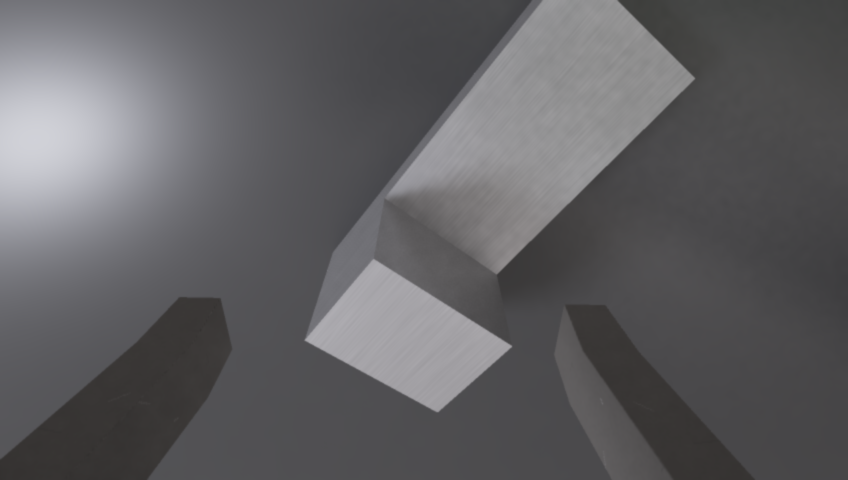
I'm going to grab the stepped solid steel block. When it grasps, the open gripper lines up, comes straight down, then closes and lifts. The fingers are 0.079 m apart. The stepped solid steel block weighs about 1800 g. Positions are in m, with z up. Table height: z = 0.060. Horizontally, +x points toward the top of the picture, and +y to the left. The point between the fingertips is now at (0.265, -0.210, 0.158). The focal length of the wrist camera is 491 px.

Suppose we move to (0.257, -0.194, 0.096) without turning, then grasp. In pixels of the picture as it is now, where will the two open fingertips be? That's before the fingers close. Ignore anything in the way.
(247, 229) and (469, 233)

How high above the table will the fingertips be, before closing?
0.036 m

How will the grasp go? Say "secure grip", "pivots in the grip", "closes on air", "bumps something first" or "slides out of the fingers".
slides out of the fingers
